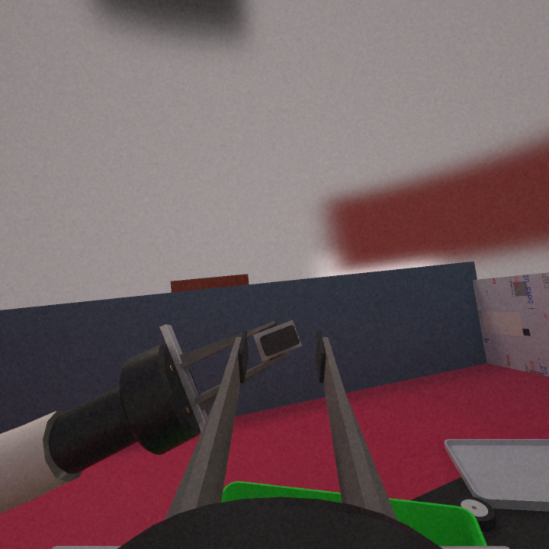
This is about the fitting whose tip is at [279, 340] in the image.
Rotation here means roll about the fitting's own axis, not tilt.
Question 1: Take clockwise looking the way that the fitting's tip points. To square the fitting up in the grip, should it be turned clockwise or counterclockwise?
Clockwise
